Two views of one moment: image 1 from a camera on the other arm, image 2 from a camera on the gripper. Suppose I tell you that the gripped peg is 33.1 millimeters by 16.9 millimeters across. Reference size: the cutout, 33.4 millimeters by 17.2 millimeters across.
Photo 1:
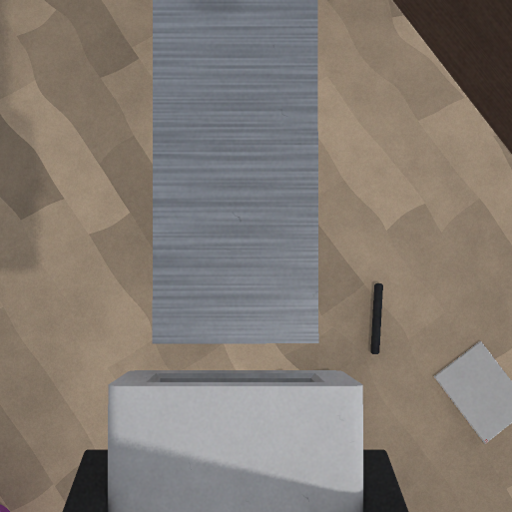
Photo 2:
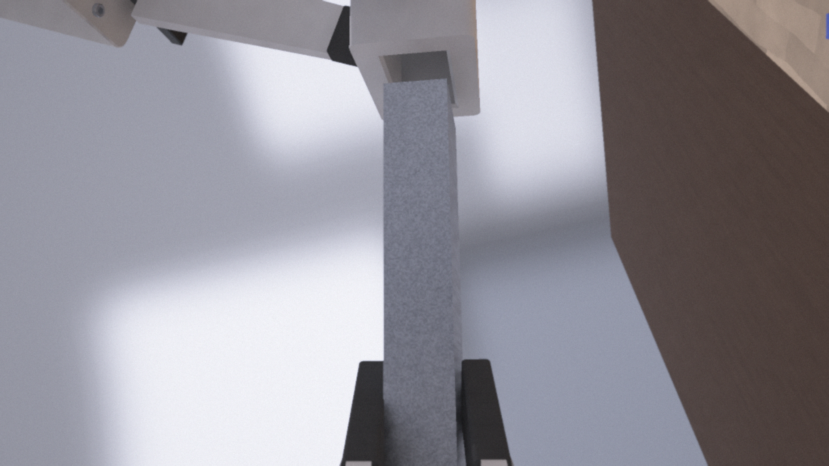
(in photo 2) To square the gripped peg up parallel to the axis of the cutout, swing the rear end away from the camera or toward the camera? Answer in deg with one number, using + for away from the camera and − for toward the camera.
0
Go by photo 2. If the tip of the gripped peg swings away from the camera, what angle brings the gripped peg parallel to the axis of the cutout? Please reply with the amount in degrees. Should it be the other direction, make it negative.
0
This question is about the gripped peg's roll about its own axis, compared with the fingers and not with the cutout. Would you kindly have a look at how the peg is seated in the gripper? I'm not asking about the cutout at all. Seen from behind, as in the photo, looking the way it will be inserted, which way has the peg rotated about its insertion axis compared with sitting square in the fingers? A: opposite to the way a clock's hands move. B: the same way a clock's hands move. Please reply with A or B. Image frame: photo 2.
A
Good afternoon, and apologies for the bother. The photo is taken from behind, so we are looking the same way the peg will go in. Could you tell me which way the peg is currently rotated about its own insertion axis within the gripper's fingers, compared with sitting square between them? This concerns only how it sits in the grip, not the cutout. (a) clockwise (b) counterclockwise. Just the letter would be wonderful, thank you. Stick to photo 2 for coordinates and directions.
b
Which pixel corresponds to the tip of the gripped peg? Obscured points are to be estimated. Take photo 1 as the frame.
[235, 341]
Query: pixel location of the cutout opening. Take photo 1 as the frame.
[235, 377]
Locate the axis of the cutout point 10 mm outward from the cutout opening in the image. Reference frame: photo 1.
[235, 329]
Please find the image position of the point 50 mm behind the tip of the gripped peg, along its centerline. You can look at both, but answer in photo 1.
[235, 104]
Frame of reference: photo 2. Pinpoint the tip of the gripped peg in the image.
[422, 107]
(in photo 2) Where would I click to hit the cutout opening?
[421, 84]
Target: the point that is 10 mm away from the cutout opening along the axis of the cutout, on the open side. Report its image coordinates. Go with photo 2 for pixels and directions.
[422, 115]
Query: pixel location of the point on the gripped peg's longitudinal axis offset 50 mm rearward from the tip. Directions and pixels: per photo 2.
[425, 278]
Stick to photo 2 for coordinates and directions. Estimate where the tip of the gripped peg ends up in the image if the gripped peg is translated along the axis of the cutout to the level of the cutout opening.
[422, 84]
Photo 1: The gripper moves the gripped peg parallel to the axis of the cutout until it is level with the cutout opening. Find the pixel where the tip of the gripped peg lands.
[235, 377]
